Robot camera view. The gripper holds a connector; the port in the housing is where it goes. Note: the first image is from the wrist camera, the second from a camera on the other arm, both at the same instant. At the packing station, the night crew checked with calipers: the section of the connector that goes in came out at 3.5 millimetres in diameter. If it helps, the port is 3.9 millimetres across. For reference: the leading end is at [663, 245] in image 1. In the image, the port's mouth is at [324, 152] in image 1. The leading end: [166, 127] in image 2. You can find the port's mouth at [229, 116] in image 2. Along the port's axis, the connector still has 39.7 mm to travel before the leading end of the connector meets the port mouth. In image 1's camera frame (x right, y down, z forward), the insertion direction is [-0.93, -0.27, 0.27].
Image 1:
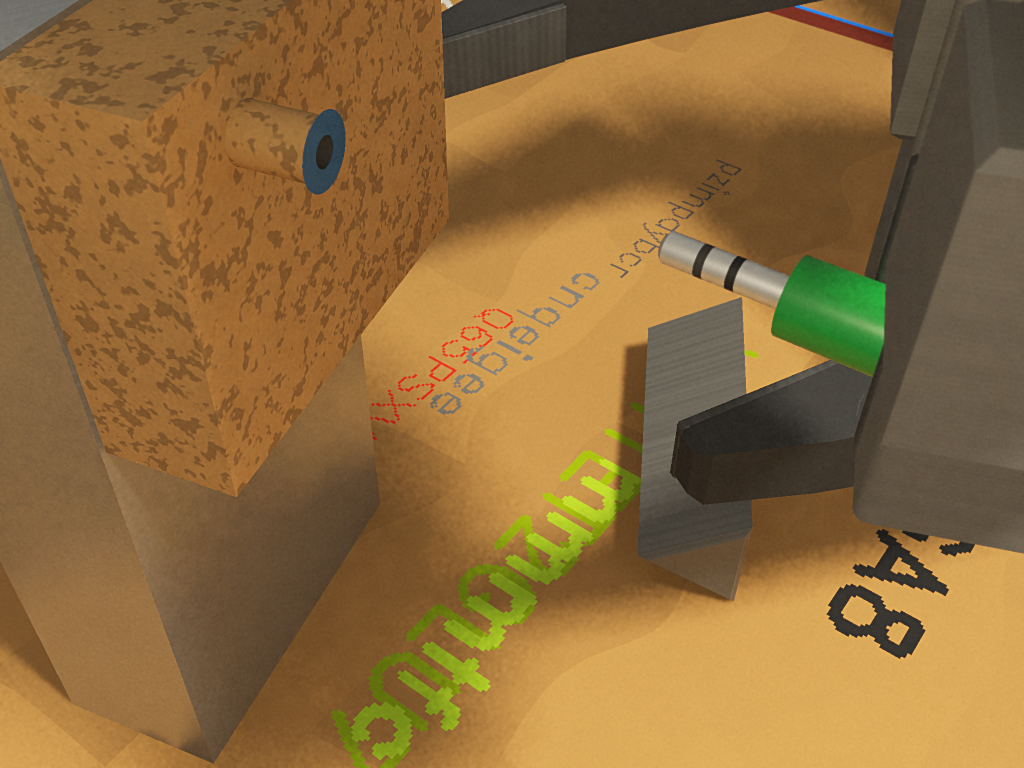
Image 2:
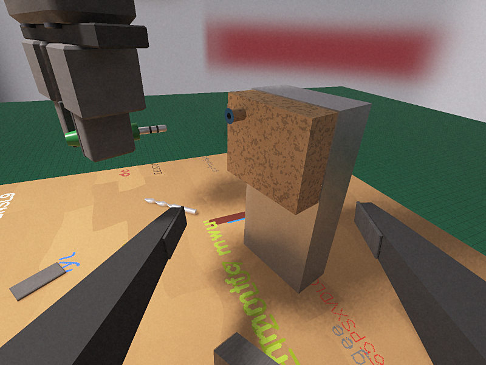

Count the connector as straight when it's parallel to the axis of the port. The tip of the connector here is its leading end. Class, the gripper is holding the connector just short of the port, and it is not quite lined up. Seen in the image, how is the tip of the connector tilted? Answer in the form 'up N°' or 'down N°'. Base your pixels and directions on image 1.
up 7.3°

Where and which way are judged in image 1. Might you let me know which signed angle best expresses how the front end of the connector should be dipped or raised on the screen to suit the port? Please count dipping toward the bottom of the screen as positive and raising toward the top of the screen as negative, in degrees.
+7.3°

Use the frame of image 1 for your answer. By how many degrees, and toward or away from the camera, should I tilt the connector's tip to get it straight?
9.2 degrees, toward the camera.

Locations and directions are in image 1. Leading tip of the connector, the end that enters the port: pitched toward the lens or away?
Away

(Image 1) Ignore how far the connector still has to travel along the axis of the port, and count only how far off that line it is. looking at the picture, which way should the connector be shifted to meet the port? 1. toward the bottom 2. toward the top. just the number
2

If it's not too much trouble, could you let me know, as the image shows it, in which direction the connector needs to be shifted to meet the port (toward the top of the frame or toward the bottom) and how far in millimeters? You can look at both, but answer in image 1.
Toward the top of the frame, 1.0 mm
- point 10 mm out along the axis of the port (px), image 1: [405, 171]
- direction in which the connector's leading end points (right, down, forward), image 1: [-0.83, -0.40, 0.39]
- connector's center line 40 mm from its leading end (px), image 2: [78, 138]
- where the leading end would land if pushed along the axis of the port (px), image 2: [228, 116]
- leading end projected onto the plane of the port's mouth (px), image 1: [320, 161]

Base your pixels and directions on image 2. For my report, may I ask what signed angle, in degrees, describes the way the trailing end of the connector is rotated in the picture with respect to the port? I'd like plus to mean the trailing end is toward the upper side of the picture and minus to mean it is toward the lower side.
+3.5°
